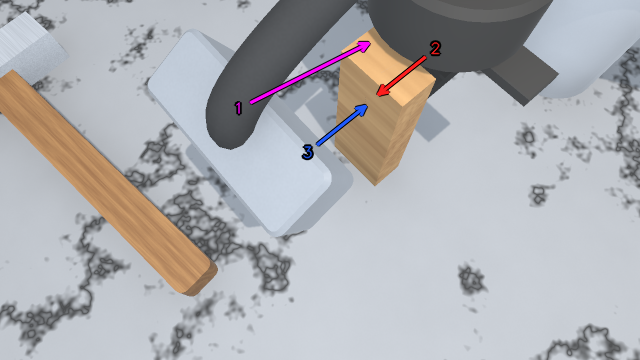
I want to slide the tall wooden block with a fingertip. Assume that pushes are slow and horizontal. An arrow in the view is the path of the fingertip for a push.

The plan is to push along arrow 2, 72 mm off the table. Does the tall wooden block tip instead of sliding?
Yes
